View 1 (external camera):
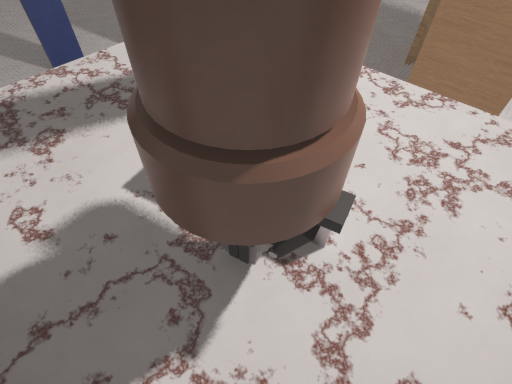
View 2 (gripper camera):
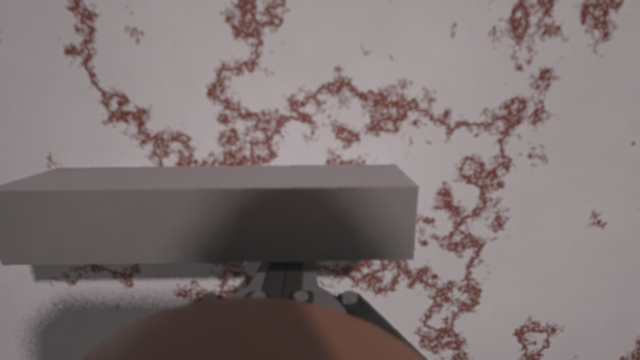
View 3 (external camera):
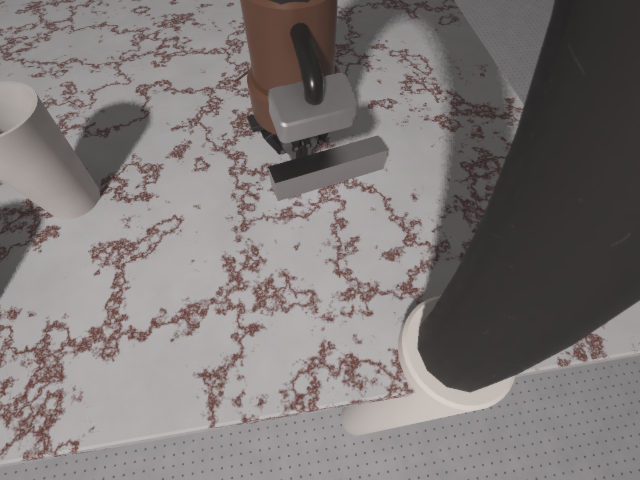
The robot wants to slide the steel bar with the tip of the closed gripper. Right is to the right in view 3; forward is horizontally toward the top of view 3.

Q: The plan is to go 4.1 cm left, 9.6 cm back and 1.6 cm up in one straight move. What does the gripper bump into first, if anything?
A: The steel bar
